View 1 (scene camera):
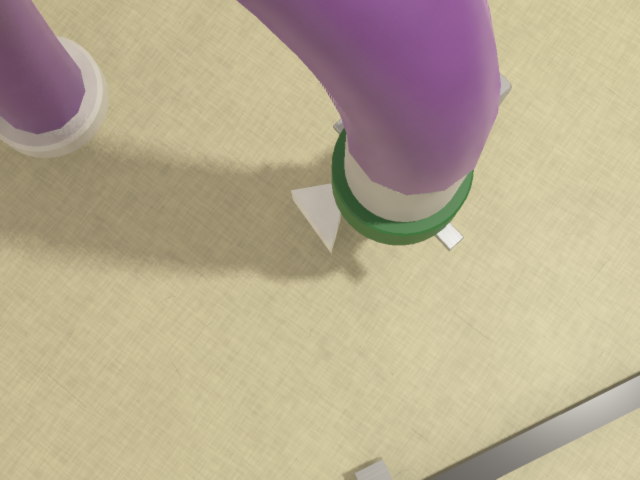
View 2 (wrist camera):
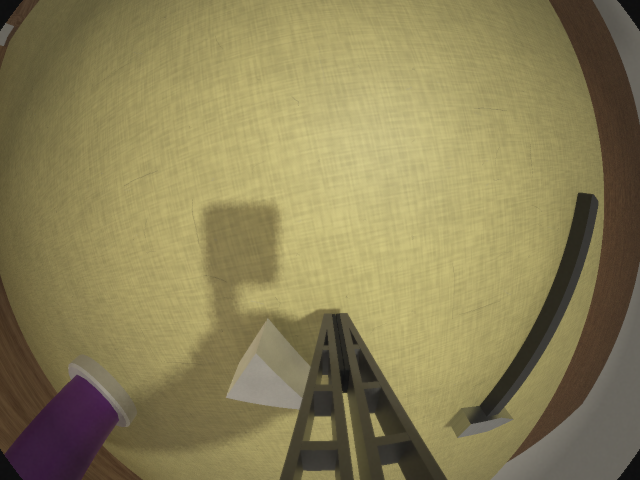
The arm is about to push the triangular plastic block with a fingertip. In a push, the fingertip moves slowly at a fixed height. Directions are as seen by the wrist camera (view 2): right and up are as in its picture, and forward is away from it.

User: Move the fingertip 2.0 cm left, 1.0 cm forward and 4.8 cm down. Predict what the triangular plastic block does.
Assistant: It slides, and turns clockwise by about 40° (seen from above).

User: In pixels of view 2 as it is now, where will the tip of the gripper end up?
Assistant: [299, 389]

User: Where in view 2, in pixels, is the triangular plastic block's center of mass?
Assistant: [270, 370]

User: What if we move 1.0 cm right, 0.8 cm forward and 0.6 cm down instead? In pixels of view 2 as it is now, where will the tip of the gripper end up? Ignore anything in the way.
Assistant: [352, 330]

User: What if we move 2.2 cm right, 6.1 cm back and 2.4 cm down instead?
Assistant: [412, 444]
